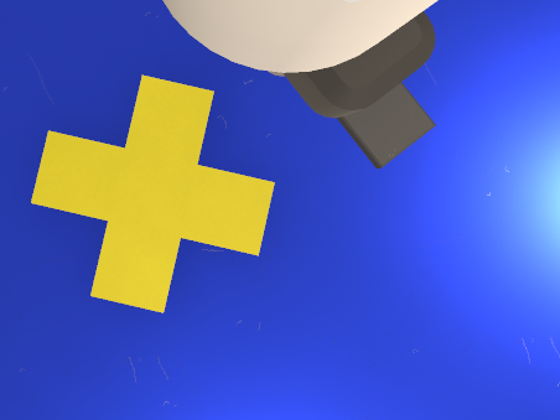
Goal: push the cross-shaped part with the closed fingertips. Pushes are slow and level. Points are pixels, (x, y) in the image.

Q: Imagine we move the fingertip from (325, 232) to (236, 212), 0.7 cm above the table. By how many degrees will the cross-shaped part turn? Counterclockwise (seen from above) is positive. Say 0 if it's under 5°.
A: 0
